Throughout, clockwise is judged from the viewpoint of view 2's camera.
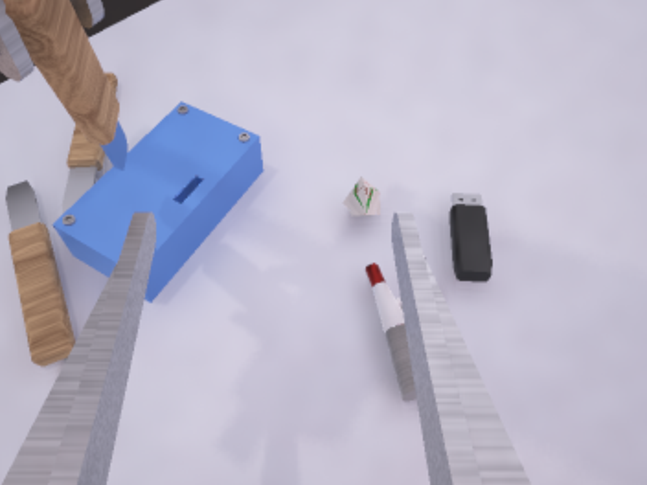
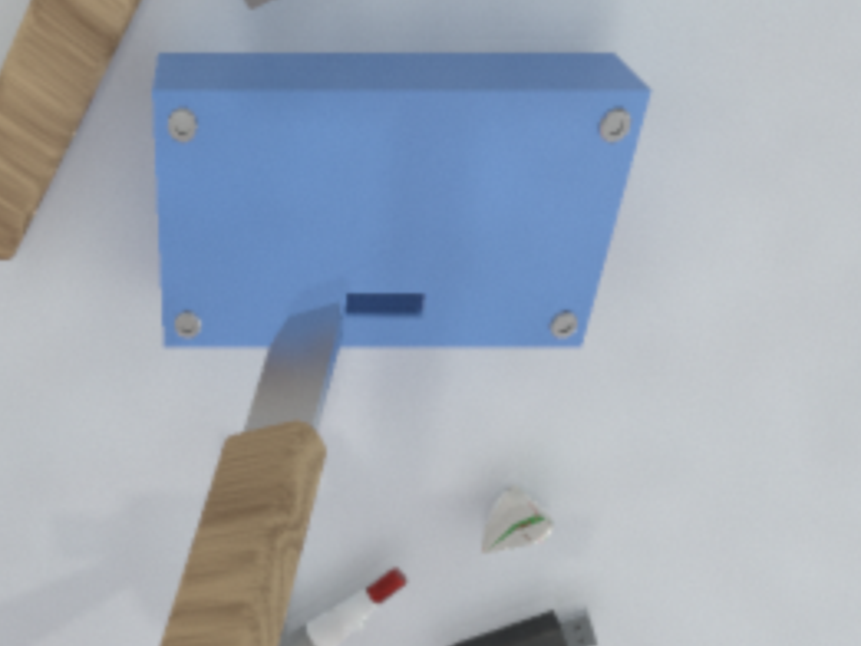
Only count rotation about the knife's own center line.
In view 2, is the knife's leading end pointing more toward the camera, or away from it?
Away
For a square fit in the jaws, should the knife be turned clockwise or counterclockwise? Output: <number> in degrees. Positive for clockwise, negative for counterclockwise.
29
